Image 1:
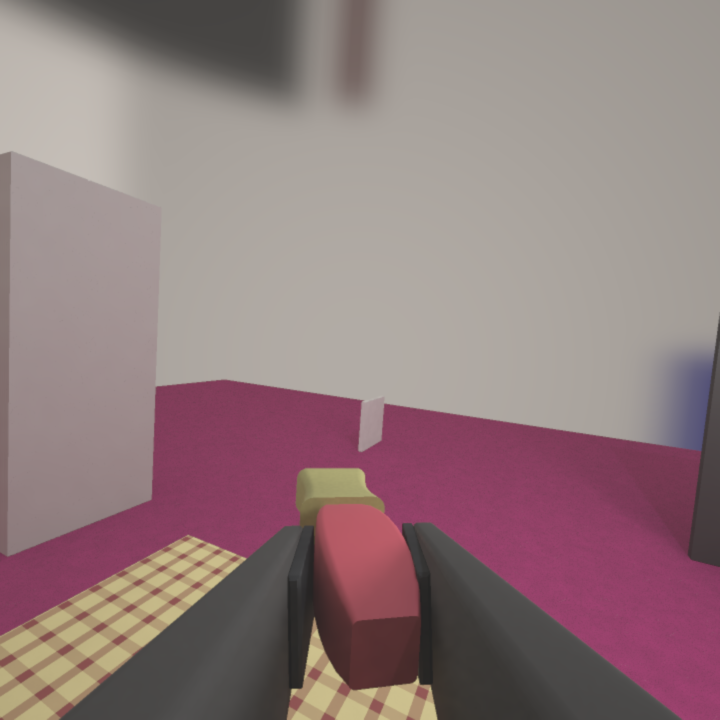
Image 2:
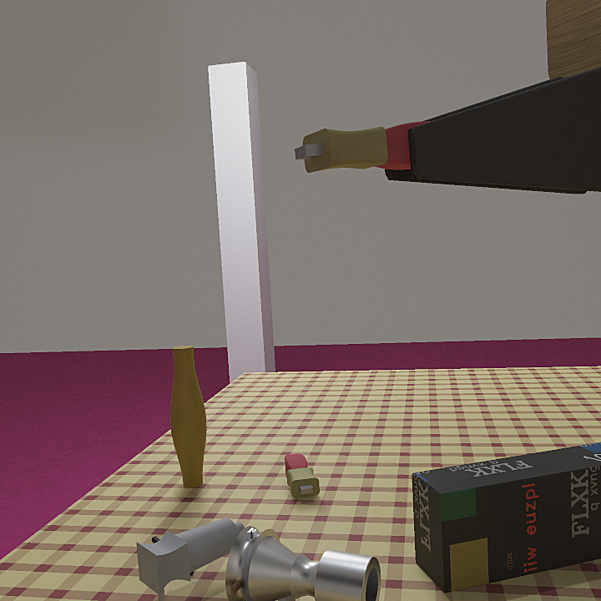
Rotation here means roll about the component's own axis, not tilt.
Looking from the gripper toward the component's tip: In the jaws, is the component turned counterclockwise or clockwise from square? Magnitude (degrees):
clockwise, 5°
